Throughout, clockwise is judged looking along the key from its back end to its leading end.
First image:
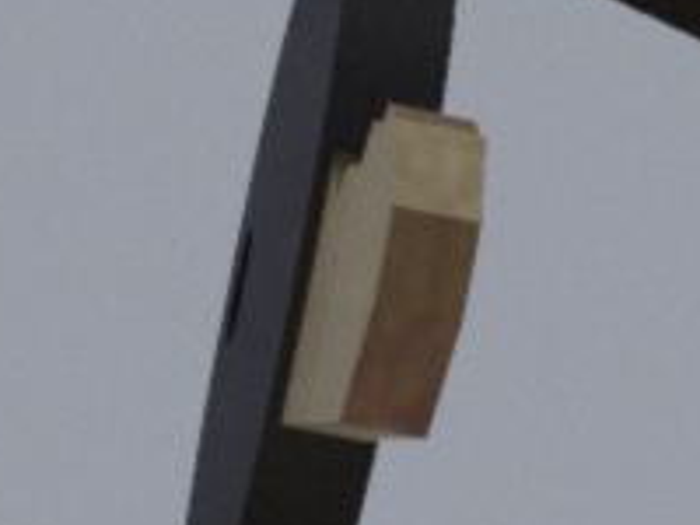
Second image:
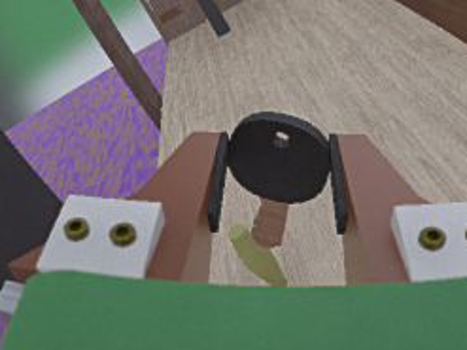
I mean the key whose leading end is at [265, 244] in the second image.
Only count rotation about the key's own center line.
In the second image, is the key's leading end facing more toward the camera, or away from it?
away

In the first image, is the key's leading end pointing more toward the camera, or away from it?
toward

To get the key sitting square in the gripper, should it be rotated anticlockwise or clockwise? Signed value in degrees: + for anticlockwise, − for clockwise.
14
